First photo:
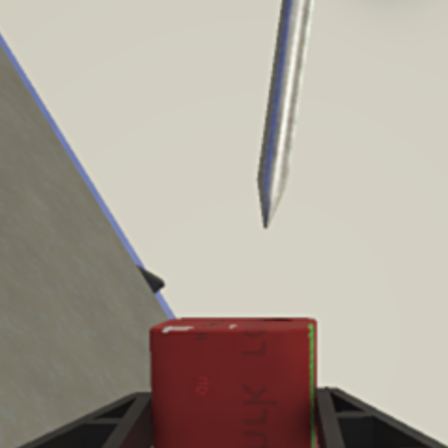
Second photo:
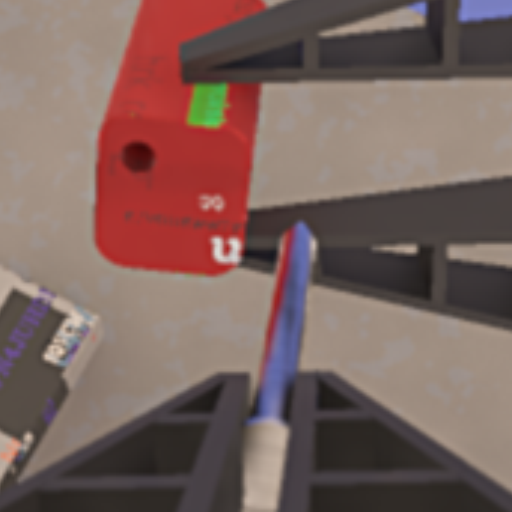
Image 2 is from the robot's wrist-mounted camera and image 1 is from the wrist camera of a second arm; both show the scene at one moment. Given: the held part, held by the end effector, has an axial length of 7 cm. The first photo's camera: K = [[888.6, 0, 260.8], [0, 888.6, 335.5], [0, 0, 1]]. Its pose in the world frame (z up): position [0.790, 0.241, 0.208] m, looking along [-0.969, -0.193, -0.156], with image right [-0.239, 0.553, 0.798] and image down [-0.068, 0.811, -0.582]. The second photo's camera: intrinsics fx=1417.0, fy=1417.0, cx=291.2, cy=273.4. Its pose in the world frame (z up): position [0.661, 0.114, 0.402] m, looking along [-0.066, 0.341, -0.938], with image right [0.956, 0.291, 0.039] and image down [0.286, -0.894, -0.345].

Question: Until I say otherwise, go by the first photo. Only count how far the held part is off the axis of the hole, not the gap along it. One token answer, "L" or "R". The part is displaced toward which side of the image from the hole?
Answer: L
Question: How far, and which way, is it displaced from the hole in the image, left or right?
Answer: 2 mm left
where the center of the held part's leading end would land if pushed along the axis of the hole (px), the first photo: [266, 335]
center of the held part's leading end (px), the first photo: [265, 228]
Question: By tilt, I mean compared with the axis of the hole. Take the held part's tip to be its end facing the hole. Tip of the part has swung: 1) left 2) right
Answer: 1
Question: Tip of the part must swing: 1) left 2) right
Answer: 2
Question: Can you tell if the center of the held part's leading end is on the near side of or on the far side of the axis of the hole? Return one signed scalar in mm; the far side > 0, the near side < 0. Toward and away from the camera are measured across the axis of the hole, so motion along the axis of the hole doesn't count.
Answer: -28
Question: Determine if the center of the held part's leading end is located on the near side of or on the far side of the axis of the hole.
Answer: near side
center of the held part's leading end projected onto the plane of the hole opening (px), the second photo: [304, 167]
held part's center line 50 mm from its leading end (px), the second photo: [277, 380]
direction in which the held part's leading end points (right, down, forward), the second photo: [0.06, -0.42, 0.90]
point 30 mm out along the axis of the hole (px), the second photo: [112, 254]
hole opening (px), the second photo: [138, 157]
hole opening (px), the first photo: [277, 319]
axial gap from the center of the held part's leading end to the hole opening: 18 mm
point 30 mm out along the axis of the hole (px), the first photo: [276, 169]
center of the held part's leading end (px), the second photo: [301, 224]
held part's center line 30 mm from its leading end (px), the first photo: [290, 48]
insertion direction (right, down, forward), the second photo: [0.04, -0.56, 0.83]
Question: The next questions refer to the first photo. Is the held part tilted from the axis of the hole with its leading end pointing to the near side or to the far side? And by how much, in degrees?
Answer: near side, 1°
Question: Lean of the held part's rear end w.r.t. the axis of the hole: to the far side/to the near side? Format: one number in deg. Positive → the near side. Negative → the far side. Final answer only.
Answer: -1
